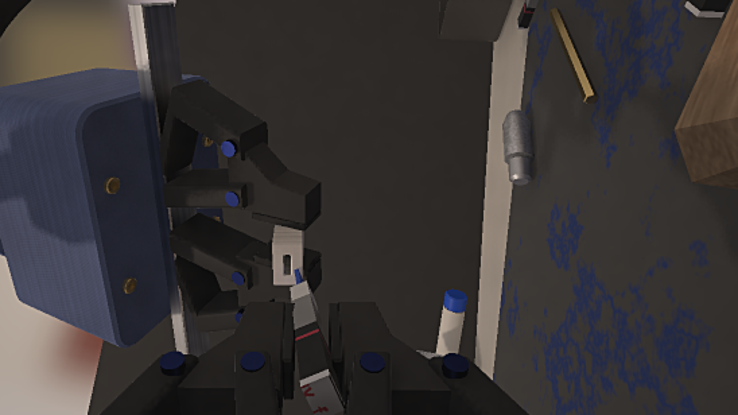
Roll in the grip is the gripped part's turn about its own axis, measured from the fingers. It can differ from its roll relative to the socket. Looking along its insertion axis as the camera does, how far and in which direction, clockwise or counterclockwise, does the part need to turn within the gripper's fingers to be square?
It needs to turn 21° clockwise in the fingers.
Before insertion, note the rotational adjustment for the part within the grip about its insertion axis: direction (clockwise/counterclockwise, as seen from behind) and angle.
Clockwise, 21°
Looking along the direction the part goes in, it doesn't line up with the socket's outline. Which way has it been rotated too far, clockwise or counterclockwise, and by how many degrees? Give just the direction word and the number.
counterclockwise 21
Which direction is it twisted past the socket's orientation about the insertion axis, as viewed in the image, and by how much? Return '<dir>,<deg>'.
counterclockwise,21
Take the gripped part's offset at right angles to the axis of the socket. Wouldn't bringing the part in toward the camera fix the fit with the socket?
Yes
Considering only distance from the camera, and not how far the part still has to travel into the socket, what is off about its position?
It is too far from the camera
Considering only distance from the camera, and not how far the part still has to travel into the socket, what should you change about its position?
Move it closer to the camera
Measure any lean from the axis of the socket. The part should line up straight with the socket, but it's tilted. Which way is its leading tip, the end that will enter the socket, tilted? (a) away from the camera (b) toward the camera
a
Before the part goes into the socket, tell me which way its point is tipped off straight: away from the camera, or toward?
Away
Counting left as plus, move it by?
3.4 mm
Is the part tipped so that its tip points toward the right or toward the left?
Its tip points toward the left.
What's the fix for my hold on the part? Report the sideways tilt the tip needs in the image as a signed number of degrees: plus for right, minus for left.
6°
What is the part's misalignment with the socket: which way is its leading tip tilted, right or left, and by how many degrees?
Left, 6 degrees
